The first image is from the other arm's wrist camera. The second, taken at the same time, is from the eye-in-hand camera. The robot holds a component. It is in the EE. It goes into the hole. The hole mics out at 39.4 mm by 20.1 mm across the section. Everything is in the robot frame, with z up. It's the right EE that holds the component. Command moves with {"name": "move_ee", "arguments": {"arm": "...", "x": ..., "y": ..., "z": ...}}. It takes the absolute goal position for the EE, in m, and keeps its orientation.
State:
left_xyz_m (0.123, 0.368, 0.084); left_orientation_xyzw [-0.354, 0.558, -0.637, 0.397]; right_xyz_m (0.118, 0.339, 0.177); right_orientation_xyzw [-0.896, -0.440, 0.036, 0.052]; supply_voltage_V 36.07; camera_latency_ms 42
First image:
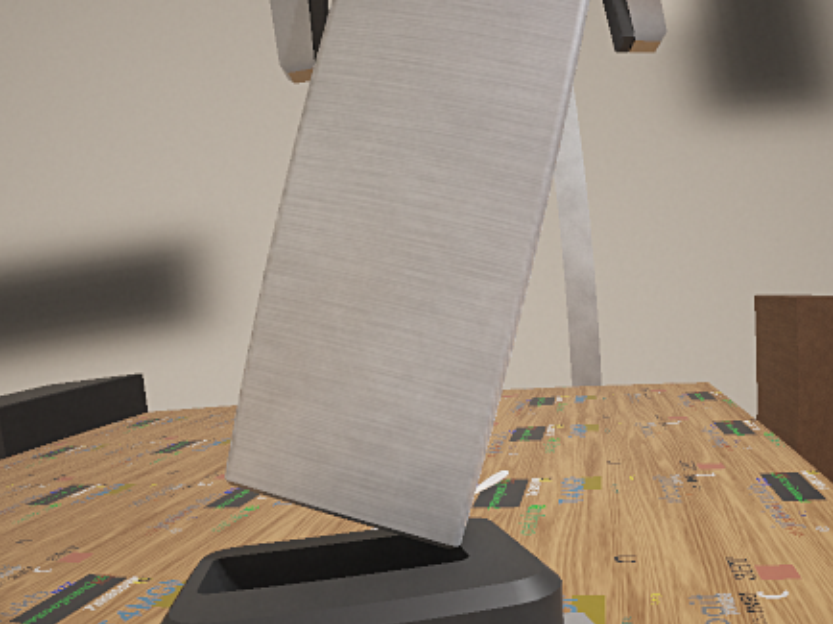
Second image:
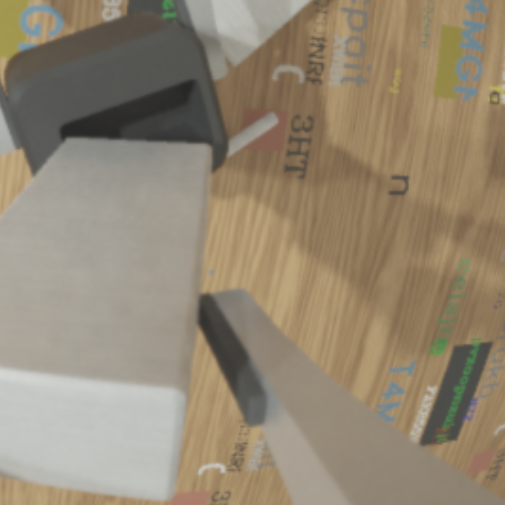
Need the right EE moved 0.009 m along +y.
{"name": "move_ee", "arguments": {"arm": "right", "x": 0.118, "y": 0.348, "z": 0.177}}
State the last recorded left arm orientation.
[-0.354, 0.558, -0.637, 0.397]
